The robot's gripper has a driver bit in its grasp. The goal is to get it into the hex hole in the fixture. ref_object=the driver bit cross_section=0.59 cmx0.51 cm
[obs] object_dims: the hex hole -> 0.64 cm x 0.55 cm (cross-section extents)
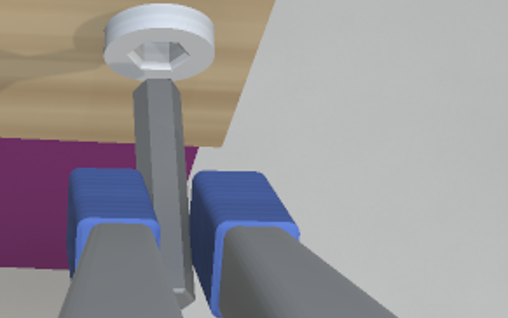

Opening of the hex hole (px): (159, 56)
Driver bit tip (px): (156, 89)
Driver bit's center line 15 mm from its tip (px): (162, 189)
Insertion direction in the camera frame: [0.06, -0.92, 0.38]
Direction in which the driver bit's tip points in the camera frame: [0.03, -0.83, 0.55]

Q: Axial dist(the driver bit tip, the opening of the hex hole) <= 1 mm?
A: No
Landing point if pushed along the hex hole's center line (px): (156, 66)

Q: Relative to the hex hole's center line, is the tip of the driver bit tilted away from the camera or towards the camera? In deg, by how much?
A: 11 deg away

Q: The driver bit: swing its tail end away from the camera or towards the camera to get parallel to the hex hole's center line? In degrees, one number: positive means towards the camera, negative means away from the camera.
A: -11

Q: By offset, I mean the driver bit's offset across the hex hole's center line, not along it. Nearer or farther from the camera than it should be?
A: farther
